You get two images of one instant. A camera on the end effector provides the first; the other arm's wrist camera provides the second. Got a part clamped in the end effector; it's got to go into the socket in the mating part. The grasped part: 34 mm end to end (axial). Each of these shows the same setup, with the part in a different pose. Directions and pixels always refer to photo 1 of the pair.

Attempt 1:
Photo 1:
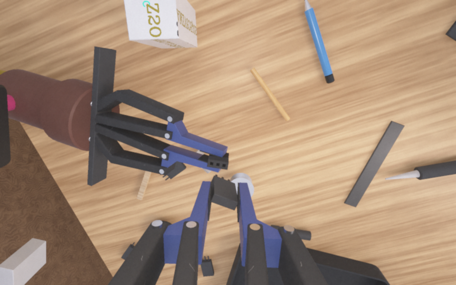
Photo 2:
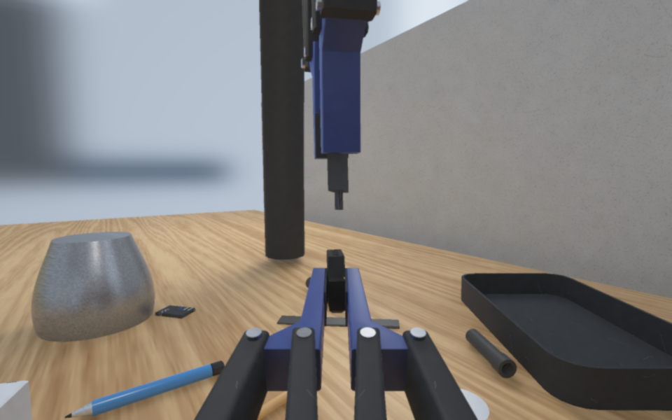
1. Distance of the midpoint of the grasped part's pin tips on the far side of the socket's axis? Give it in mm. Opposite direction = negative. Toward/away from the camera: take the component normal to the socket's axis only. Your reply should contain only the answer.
2.7

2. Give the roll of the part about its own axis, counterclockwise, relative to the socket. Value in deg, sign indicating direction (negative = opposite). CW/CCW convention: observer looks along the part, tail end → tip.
-15

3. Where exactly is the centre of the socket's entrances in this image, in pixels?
(217, 164)

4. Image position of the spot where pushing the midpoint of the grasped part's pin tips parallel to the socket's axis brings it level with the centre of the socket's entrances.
(223, 168)

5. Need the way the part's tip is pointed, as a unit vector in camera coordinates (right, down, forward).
[-0.06, -0.30, 0.95]

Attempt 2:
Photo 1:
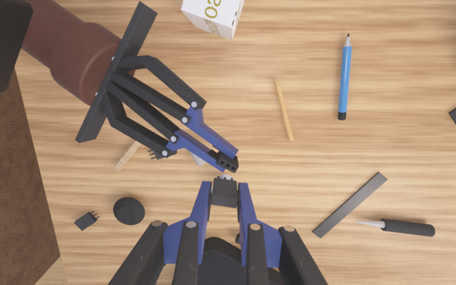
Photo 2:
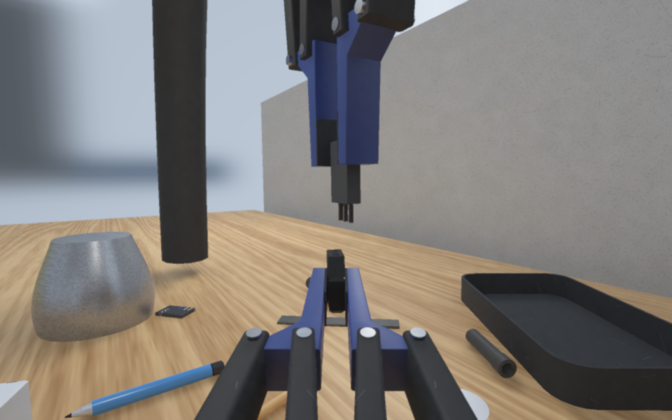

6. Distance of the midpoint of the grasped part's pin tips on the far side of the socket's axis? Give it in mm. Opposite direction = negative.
4.2

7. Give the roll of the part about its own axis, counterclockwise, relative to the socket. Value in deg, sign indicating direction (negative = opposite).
20

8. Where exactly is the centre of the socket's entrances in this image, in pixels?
(227, 165)

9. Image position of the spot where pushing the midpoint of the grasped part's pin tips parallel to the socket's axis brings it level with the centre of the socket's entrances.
(224, 170)

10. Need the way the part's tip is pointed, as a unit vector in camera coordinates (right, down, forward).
[0.01, -0.30, 0.96]

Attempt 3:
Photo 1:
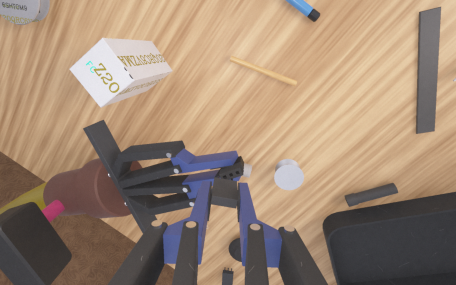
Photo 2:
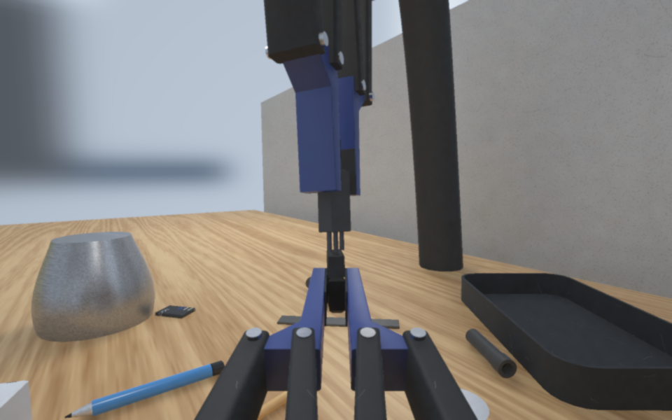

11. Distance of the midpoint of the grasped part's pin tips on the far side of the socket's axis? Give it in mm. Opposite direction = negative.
2.7

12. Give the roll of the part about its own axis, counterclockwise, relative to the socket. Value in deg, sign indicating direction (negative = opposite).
-34

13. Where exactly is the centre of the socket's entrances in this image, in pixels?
(231, 175)

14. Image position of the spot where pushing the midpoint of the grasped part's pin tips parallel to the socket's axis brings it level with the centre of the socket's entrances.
(225, 177)

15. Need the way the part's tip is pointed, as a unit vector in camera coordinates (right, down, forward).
[0.01, -0.30, 0.96]

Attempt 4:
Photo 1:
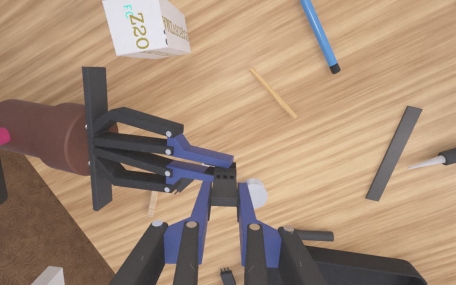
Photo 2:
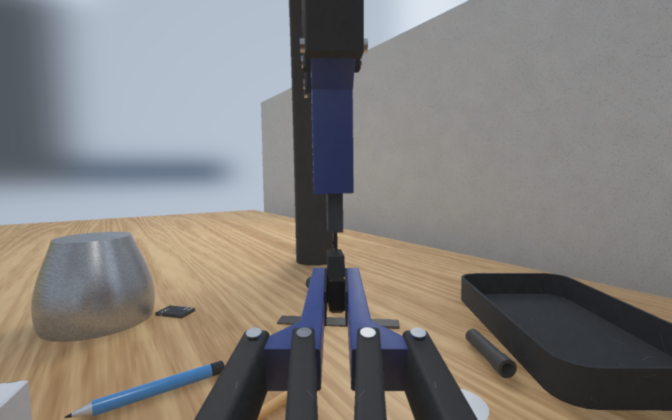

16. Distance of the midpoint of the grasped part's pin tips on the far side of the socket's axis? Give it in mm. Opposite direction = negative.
0.0

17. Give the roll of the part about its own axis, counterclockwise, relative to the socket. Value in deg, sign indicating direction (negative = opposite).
0

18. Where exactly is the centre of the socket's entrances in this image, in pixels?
(225, 177)

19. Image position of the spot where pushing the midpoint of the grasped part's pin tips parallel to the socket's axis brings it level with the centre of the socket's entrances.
(225, 177)

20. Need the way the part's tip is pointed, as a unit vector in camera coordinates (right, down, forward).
[0.01, -0.30, 0.96]

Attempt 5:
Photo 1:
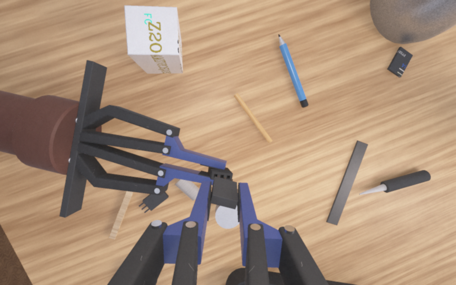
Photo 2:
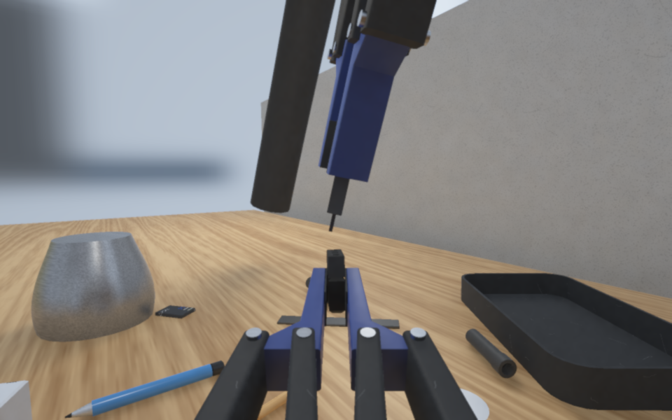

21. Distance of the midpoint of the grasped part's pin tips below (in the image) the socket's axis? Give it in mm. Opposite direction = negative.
-1.4

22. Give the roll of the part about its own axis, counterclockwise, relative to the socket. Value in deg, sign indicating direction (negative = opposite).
-6

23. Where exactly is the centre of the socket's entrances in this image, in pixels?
(222, 176)

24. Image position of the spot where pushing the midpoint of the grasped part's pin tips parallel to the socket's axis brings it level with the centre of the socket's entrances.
(222, 174)

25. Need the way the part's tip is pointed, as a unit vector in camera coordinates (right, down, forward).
[0.01, -0.30, 0.96]
